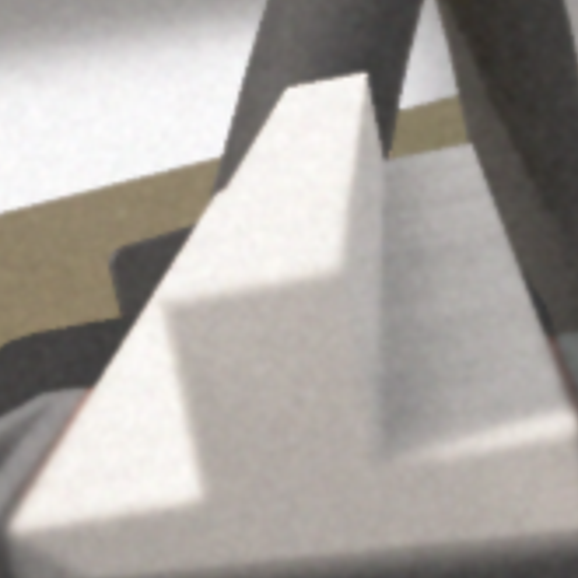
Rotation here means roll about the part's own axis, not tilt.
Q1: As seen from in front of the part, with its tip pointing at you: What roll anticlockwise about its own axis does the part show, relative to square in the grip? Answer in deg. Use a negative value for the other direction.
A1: -4.0
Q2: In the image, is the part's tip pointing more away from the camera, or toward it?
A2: away
